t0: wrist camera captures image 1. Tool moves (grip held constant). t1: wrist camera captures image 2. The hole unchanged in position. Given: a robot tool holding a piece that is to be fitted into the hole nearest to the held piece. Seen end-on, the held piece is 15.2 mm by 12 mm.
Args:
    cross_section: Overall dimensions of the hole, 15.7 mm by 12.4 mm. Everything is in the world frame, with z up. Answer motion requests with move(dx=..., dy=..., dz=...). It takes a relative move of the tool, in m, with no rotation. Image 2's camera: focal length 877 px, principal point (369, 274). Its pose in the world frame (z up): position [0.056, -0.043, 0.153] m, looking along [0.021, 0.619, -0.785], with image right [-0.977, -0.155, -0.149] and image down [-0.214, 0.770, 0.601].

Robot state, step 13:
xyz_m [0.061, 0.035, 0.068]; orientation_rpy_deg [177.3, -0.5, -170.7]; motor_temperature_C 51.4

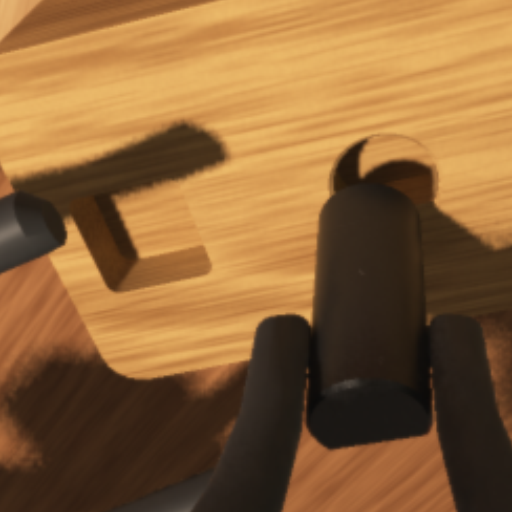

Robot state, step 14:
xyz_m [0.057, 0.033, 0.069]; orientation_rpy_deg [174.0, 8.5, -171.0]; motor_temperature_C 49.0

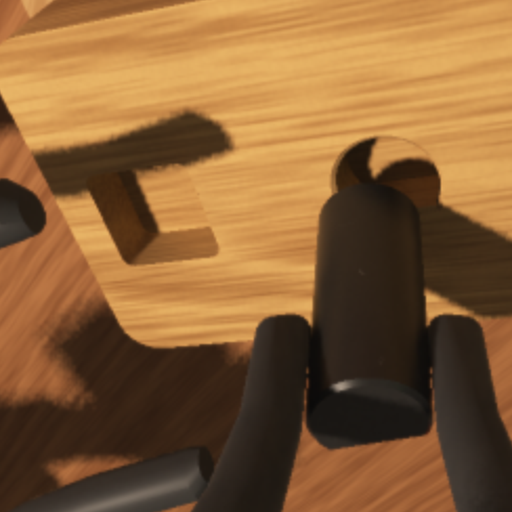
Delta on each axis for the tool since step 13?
[-0.004, -0.002, 0.001]

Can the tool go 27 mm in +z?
move(dx=0.000, dy=0.000, dz=0.027)

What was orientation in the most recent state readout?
[174.0, 8.5, -171.0]
